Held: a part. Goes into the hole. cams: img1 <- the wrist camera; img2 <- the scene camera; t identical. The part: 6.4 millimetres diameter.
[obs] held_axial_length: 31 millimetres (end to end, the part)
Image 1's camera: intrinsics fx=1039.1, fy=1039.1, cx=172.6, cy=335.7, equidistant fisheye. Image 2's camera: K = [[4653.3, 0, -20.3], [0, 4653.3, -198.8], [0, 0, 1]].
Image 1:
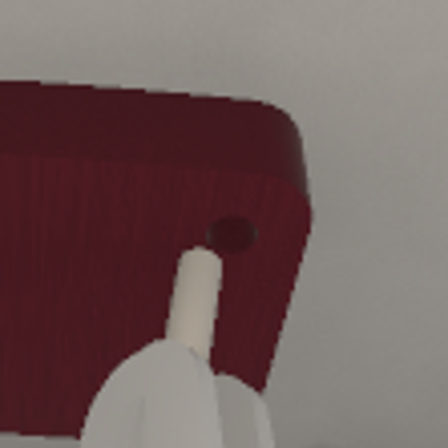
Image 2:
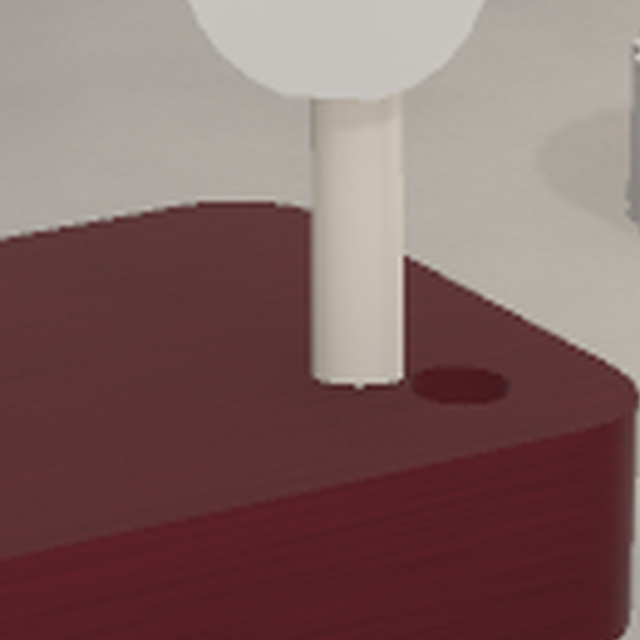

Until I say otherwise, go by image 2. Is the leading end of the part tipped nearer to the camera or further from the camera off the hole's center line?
nearer

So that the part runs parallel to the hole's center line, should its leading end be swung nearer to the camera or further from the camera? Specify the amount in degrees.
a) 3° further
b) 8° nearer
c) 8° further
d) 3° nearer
c
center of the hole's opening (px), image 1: (232, 235)
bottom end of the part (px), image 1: (200, 265)
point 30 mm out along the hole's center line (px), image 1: (241, 402)
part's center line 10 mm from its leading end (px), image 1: (192, 312)
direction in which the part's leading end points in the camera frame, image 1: [0.13, -0.71, 0.70]
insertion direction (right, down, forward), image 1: [0.00, -0.76, 0.65]
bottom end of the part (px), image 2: (358, 375)
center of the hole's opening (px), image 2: (459, 385)
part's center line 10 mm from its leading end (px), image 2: (357, 235)
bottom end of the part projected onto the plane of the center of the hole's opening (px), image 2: (358, 383)
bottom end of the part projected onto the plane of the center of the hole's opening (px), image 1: (200, 262)

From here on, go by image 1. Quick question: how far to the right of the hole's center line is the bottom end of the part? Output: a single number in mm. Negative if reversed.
-4.7
